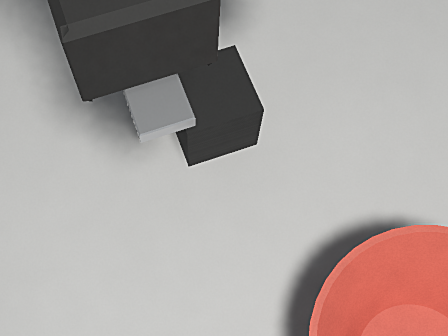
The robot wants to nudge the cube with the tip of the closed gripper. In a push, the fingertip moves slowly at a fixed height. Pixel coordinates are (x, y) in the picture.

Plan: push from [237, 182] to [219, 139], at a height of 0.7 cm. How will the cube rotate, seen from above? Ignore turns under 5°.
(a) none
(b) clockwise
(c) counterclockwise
a
